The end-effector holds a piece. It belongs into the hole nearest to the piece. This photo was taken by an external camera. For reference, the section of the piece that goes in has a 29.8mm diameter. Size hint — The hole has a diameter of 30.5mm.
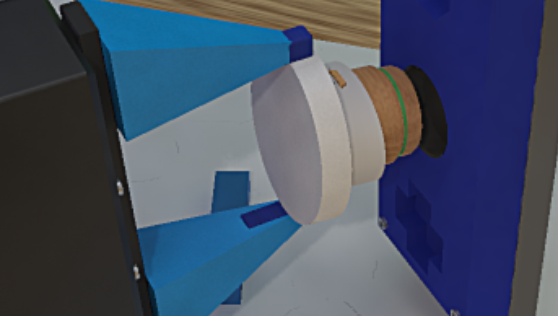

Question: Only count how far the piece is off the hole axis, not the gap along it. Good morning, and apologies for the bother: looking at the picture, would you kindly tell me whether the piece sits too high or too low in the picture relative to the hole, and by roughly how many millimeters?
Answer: Too high, by 3.0 mm
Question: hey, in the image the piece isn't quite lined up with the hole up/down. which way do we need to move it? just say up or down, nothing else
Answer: down
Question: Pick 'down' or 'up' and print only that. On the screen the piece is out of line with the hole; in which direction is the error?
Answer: up
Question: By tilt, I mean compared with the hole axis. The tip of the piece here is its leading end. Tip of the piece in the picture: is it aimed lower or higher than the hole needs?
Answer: lower
